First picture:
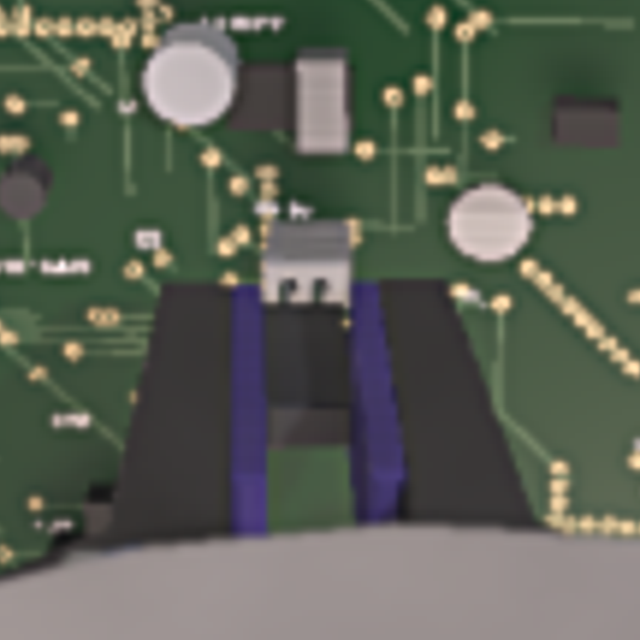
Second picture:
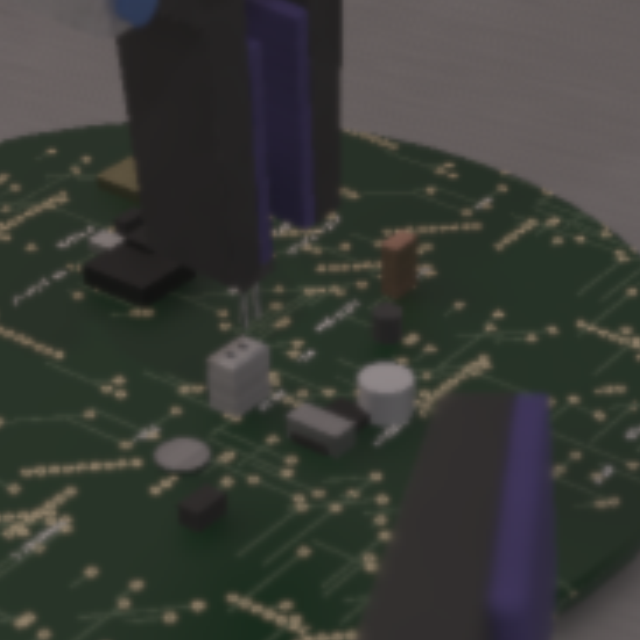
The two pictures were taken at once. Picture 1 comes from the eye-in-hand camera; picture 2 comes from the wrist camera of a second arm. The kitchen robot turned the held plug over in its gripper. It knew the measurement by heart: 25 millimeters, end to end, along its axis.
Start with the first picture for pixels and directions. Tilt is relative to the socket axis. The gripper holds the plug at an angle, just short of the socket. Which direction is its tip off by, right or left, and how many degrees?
Left, 5.4 degrees
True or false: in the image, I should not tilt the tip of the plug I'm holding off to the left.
True
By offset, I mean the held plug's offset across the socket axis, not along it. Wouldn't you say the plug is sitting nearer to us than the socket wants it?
Yes
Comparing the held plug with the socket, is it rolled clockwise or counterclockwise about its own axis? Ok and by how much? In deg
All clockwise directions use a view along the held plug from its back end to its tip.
Unclear from this view: probably between 11.0 degrees clockwise and 26.0 degrees counterclockwise. I'd look again from closer, or from another side.
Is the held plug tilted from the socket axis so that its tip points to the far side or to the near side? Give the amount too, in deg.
5.3 degrees to the far side
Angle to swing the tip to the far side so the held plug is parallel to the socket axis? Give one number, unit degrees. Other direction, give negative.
-5.3
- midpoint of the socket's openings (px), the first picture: (304, 286)
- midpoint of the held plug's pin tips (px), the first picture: (300, 288)
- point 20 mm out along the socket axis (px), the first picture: (283, 408)
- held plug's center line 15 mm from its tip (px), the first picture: (305, 367)
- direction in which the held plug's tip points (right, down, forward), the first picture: [0.03, -0.46, 0.89]
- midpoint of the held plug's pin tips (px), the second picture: (251, 321)
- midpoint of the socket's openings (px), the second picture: (237, 350)
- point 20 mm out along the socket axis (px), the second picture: (230, 212)
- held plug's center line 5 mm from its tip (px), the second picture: (249, 290)
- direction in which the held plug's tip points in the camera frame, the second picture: [-0.05, 0.70, 0.71]
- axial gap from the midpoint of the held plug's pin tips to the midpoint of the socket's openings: 5.3 mm
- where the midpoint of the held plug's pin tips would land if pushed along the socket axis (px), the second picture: (252, 356)
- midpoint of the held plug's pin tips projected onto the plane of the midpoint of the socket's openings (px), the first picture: (305, 258)
